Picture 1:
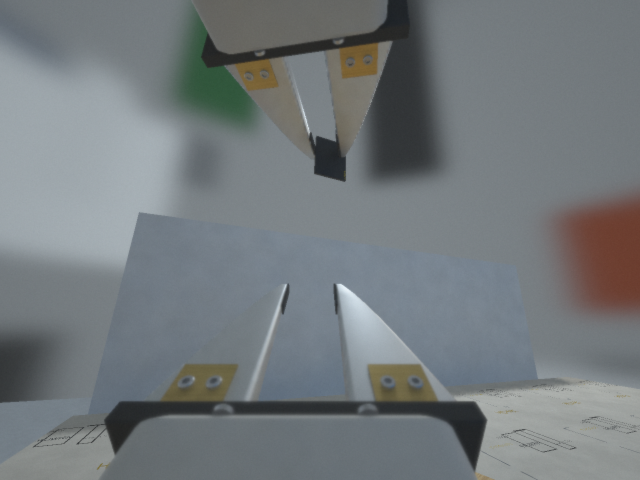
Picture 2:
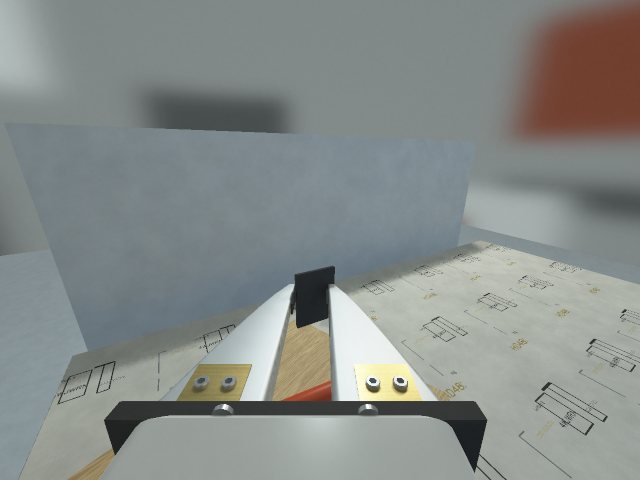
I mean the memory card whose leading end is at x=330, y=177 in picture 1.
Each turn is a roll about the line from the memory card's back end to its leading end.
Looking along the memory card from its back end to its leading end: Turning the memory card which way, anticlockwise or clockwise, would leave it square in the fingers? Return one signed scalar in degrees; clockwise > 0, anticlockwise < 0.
+31
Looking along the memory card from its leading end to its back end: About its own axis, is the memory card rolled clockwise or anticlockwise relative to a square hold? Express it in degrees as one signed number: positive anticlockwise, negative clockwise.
-31
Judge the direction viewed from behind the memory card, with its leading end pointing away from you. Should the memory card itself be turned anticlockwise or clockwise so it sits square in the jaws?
Clockwise
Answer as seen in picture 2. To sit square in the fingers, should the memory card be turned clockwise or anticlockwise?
Clockwise
